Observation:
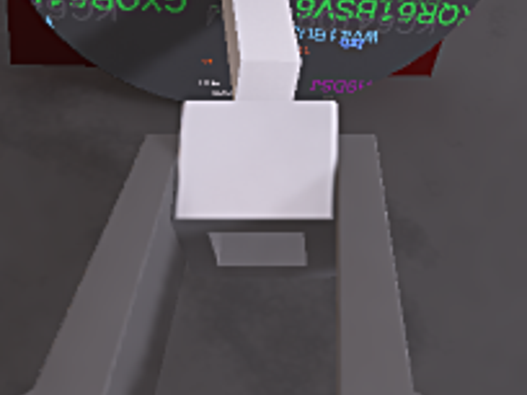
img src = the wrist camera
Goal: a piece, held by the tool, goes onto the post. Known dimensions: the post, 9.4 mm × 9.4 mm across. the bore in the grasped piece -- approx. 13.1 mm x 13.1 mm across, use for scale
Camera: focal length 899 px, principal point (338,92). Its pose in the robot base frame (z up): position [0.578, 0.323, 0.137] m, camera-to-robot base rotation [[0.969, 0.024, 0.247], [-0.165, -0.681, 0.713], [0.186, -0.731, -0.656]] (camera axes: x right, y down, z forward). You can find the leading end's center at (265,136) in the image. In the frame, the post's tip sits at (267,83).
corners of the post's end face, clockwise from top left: (240,60), (301,62), (291,105), (234,104)
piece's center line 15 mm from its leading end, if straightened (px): (276,211)
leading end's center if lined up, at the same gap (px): (273,119)
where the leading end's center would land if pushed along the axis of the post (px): (259,100)

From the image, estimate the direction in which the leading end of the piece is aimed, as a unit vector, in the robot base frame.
[0.11, 0.95, 0.28]

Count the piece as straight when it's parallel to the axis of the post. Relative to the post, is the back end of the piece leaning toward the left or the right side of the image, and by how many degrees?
Toward the left side, 10 degrees

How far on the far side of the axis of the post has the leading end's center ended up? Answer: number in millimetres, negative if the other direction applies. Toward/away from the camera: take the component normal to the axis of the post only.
+3.5

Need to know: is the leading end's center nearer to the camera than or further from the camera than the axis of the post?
further

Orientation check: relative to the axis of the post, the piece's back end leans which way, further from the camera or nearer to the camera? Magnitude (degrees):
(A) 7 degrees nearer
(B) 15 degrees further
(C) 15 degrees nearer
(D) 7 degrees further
B

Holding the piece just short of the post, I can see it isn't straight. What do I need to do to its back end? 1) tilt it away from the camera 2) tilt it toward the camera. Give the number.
2

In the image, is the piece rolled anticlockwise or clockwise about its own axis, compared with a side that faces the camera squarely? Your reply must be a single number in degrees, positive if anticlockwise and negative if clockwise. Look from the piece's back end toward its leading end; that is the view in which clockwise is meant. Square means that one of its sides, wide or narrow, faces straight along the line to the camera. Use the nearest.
+5

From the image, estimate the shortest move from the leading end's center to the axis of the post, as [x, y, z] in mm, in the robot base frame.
[0.7, 0.0, 3.7]

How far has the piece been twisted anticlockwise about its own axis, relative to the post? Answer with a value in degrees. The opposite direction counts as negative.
+12

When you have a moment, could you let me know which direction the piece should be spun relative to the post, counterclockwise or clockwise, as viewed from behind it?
Clockwise

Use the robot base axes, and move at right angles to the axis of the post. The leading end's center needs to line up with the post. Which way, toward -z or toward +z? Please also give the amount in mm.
+z, 3.7 mm
